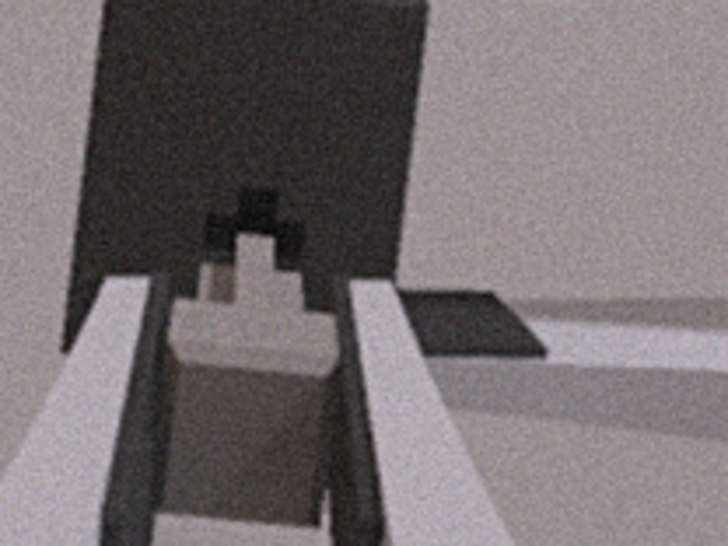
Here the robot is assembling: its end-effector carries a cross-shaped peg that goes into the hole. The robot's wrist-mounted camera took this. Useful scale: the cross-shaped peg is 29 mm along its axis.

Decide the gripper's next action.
It's lined up and straight, so guide it straight in.

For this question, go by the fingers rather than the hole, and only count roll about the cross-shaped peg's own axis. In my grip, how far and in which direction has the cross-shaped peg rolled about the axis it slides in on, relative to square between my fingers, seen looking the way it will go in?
5° clockwise

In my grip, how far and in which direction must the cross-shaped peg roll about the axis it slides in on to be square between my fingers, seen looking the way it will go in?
5° counterclockwise
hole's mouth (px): (253, 237)
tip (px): (249, 285)
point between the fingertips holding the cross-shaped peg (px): (247, 373)
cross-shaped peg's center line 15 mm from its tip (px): (247, 357)
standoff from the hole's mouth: 12 mm
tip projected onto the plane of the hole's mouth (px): (251, 239)
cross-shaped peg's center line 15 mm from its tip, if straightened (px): (247, 357)
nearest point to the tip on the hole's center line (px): (252, 284)
